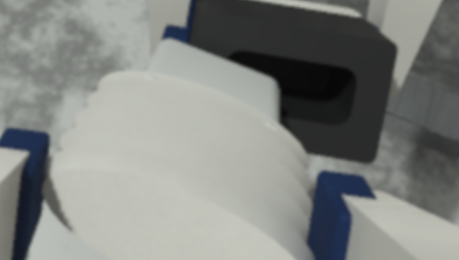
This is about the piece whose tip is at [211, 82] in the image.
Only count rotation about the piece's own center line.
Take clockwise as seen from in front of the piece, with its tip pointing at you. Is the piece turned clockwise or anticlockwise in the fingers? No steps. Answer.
Anticlockwise

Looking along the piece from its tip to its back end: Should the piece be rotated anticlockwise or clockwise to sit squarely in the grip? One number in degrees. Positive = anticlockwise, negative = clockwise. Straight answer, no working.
-13

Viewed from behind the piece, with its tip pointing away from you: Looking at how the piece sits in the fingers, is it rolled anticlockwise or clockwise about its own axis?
Clockwise

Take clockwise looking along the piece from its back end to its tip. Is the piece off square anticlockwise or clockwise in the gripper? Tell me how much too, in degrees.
Clockwise, 13°
